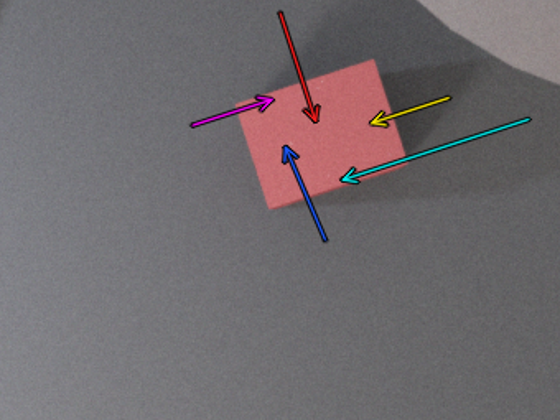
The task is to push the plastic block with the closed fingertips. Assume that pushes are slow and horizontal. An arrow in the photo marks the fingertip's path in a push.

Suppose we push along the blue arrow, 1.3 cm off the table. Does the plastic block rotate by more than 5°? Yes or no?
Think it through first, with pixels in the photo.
The push goes from (325, 240) to (285, 147).
In the photo, it goes mostly up.
The center of mass is at (321, 138).
The push's line passes left of the center of mass.
Pushing up, left of the center of mass, turns it clockwise.
Answer: Yes
